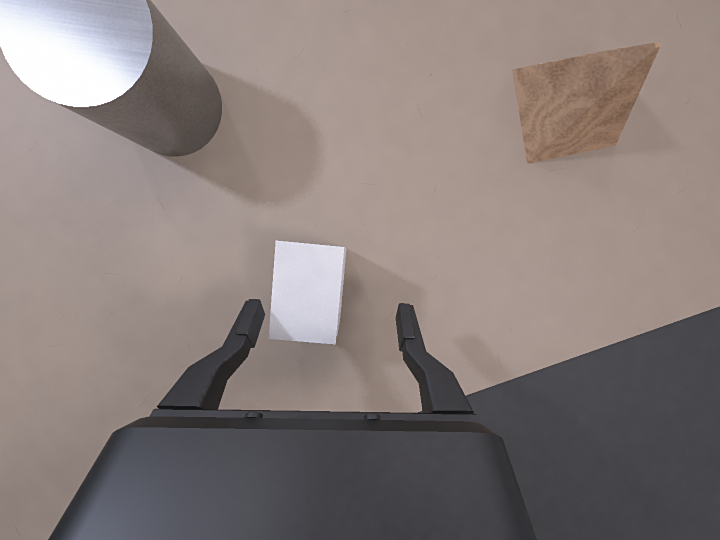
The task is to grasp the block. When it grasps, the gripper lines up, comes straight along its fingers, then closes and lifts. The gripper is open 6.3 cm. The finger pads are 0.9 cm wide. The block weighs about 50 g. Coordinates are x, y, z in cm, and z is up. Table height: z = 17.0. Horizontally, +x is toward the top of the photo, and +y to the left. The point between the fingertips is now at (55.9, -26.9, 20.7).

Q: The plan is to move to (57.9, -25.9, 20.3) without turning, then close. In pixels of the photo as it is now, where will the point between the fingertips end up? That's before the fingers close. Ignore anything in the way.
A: (309, 265)

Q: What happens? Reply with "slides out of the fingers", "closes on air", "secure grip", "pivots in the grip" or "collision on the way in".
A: secure grip
